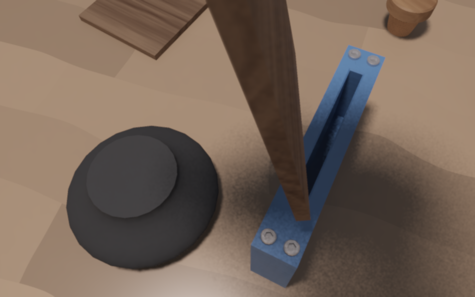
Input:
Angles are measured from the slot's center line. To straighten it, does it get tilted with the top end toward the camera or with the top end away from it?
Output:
Top away
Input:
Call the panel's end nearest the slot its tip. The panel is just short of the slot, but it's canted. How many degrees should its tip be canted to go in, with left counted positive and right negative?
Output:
+12°
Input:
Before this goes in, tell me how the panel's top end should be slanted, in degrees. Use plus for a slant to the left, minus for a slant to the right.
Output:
-12°
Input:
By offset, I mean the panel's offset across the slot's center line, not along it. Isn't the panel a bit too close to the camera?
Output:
Yes
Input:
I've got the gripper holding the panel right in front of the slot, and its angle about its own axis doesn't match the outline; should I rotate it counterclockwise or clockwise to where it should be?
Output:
Rotate it 27° clockwise.
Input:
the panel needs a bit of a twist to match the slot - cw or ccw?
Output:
cw
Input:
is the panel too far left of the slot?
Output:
yes
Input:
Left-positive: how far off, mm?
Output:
13 mm
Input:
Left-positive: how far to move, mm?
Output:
-13 mm
